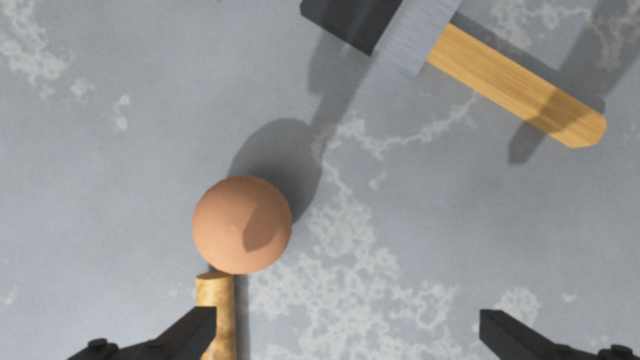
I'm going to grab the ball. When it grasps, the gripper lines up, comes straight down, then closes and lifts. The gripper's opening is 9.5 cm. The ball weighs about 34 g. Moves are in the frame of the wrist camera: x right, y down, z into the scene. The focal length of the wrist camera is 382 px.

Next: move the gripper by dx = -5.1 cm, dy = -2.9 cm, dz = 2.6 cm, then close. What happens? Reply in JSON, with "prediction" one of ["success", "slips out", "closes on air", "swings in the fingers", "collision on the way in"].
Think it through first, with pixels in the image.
Open fingertips: (114, 230) and (334, 232)
Their height above the table: 4.6 cm
Way in: clear.
The fingers overlap it by 0.2 cm from their tips.
They meet a corner or a slope.
That's too steep for friction to hold.
Answer: {"prediction": "slips out"}
